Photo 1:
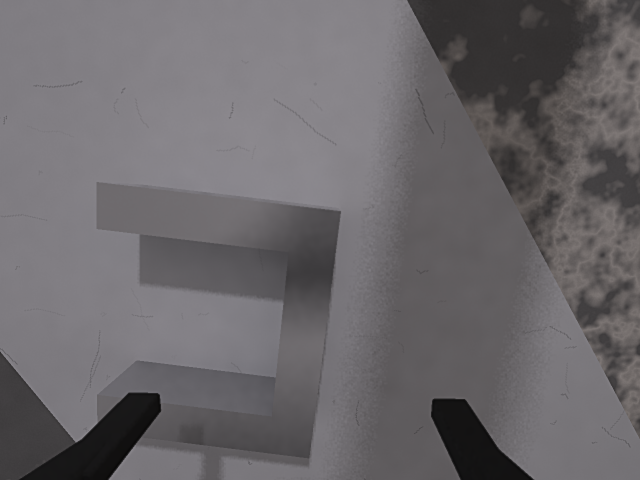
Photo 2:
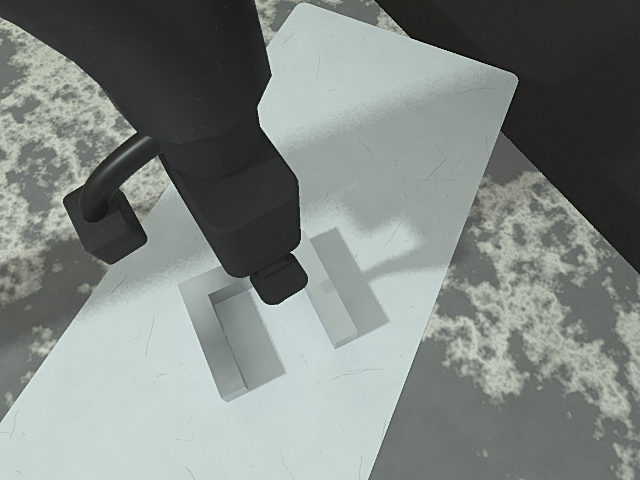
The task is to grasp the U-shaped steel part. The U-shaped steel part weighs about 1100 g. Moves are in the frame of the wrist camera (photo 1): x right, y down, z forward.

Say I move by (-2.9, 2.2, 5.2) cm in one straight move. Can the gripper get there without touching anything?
No

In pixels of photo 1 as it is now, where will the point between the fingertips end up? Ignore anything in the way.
(245, 388)

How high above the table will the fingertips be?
1.4 cm

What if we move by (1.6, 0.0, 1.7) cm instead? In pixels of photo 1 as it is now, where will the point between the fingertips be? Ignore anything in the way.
(340, 378)

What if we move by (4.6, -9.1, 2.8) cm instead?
(410, 147)
